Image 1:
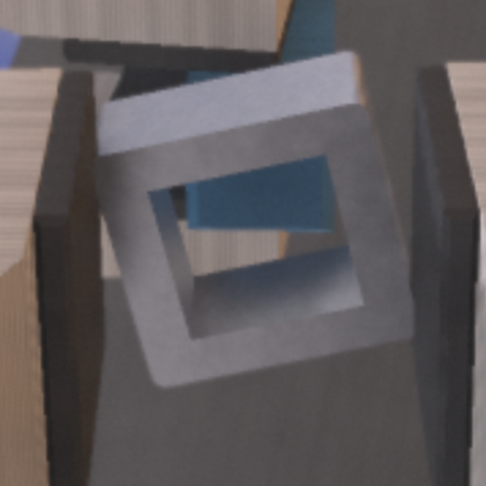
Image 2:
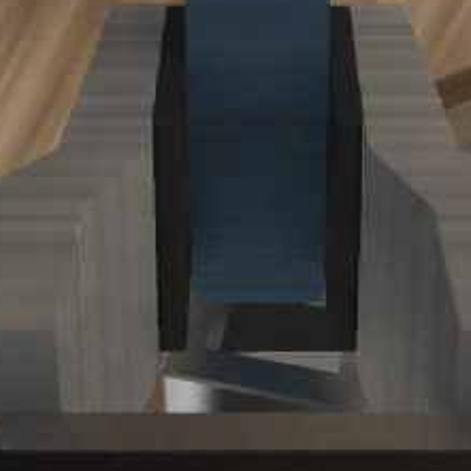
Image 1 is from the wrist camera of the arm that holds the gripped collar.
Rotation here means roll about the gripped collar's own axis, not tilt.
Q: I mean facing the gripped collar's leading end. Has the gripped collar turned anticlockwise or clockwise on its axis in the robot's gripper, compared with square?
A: clockwise
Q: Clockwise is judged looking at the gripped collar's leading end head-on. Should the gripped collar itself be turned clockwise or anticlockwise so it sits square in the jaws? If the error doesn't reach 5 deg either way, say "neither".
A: anticlockwise
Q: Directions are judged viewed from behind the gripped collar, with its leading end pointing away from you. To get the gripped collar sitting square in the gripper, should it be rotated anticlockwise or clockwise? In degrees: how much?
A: clockwise, 12 deg
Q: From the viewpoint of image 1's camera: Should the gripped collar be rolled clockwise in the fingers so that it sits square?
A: yes
